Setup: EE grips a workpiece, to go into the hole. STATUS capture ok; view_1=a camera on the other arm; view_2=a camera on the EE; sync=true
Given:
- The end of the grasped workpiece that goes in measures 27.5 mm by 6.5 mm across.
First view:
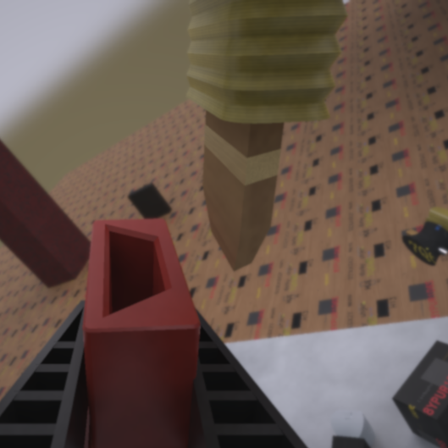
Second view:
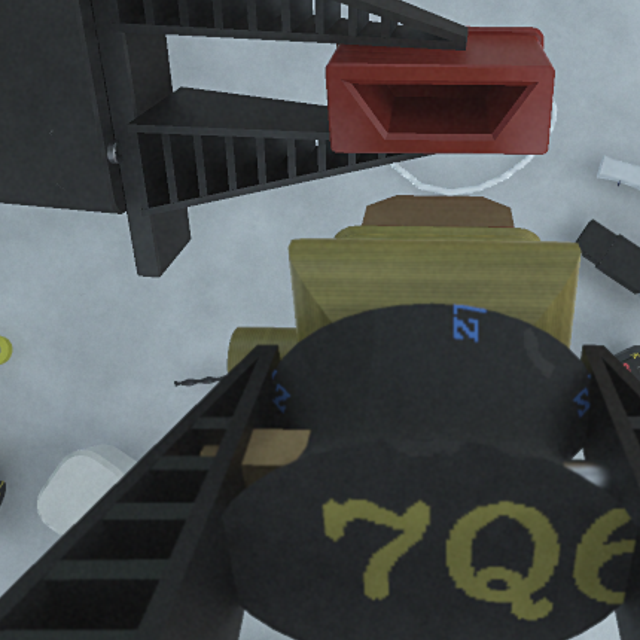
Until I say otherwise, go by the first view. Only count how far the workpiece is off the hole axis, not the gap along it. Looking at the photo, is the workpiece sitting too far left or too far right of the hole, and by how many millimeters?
Too far right, 18.6 mm

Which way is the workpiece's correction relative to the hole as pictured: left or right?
Left

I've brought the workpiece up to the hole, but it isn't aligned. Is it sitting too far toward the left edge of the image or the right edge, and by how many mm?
The right edge, 18.6 mm

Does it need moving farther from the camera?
No.

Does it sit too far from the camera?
Yes.

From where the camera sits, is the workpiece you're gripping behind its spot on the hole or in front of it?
Behind
